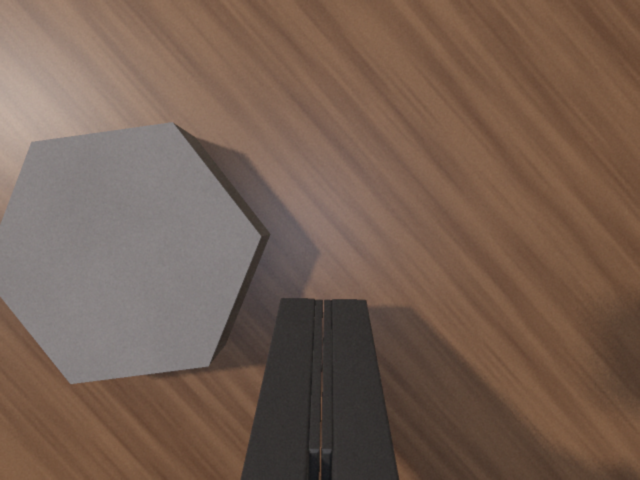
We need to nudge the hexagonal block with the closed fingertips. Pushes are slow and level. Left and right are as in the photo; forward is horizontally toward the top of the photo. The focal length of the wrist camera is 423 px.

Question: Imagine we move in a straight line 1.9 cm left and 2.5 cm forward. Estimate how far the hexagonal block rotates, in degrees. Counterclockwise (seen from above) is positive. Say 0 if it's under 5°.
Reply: 24

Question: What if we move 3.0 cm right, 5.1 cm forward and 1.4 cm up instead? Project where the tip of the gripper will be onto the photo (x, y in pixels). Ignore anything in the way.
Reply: (478, 85)

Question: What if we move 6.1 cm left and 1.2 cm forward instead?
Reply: (62, 279)
